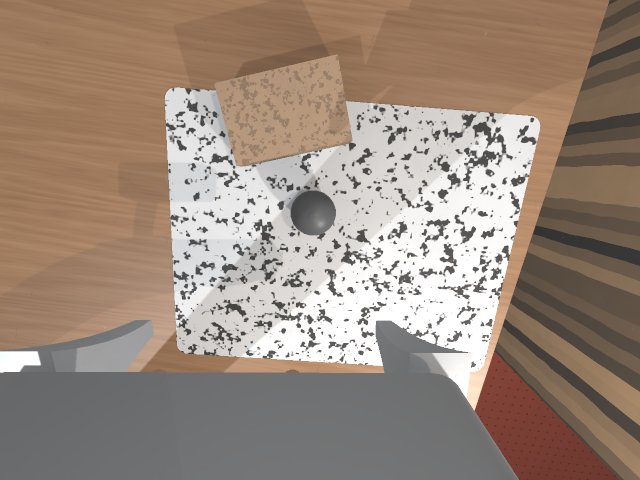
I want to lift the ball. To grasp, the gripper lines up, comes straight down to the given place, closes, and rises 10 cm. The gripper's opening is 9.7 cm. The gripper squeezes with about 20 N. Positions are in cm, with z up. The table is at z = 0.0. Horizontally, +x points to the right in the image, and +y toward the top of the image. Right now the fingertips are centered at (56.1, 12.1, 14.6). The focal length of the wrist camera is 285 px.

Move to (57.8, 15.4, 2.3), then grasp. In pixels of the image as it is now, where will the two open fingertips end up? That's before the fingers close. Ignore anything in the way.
(252, 212) and (369, 212)

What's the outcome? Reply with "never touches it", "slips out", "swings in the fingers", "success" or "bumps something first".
success

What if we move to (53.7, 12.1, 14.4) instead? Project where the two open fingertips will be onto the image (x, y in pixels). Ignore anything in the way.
(99, 325) and (320, 326)

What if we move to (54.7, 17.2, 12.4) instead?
(134, 204) and (342, 205)
